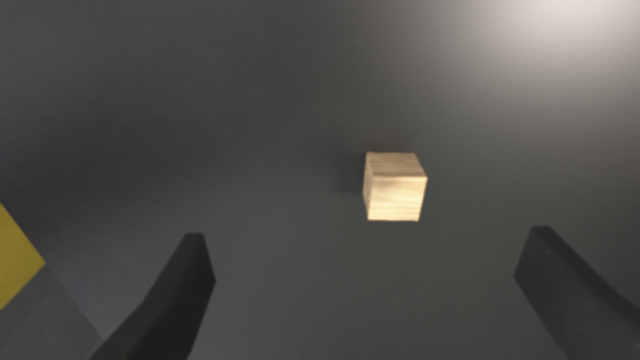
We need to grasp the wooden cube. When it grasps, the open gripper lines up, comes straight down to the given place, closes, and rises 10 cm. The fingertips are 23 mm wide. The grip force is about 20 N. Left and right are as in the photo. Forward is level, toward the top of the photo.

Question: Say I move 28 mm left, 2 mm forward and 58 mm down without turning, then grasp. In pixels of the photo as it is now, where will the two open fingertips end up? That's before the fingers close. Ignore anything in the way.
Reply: [186, 169] and [401, 164]

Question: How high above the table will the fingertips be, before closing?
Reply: 18 mm

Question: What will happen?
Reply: A finger hits the wooden cube on the way in.
